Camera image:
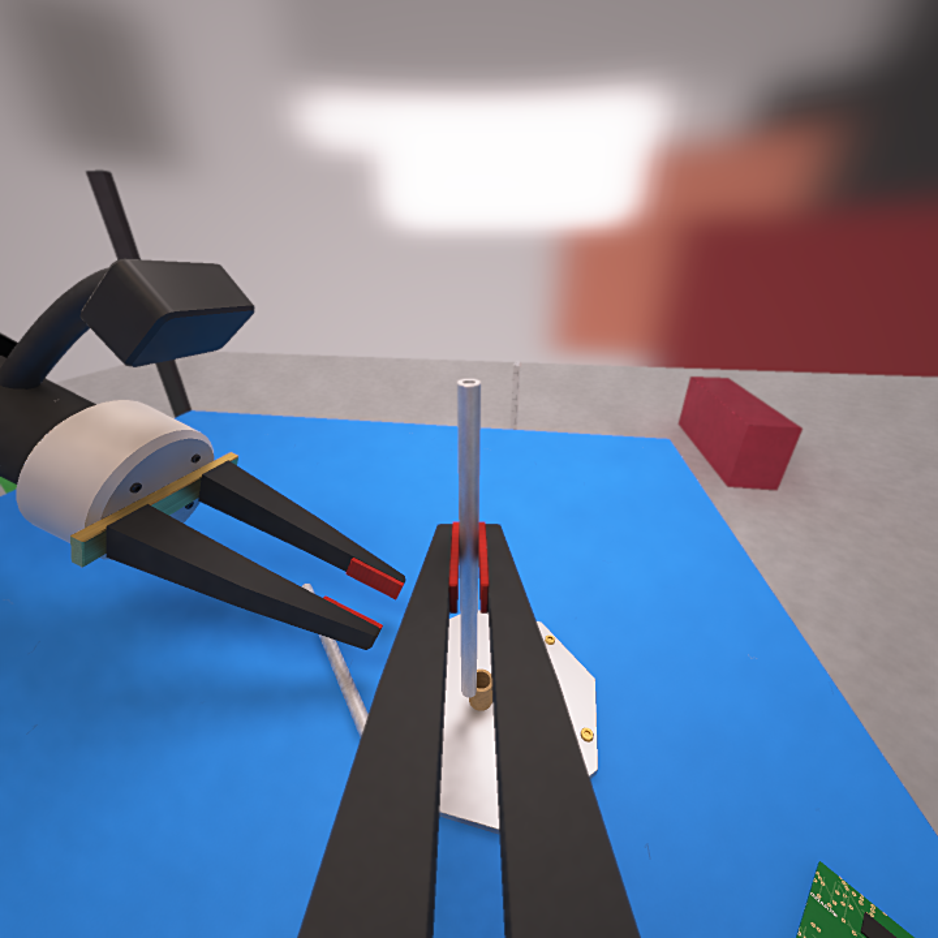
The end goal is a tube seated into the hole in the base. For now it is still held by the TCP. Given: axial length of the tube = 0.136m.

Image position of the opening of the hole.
x=481, y=679
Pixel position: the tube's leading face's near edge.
x=468, y=697
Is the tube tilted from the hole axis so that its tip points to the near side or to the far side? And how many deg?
0°
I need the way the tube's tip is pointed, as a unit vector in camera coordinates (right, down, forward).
[0.00, 0.88, 0.47]
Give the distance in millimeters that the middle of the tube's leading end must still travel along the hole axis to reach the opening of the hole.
2.3 mm
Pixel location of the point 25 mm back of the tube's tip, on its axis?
x=469, y=651
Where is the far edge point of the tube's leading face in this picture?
x=469, y=683
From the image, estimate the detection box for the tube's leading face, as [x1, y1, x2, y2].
[461, 683, 476, 697]
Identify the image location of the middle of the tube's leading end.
x=469, y=690
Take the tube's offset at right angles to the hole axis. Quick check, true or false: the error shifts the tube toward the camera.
True
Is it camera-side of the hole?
Yes.
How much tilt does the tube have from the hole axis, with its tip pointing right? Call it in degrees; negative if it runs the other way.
0
